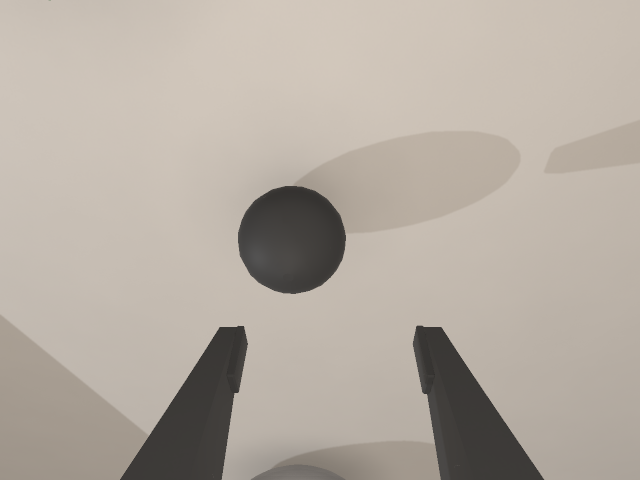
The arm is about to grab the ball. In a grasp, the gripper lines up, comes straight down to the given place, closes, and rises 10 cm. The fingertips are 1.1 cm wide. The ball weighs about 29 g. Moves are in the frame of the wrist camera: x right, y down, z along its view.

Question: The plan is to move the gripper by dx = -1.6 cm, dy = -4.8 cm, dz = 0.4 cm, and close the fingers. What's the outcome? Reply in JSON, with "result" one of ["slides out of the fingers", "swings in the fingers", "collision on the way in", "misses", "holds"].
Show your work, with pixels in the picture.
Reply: Open fingertips: (204, 201) and (367, 200)
Their height above the table: 3.0 cm
Way in: clear.
The fingers overlap it by 0.3 cm from their tips.
They meet a corner or a slope.
That's too steep for friction to hold.
Answer: {"result": "slides out of the fingers"}
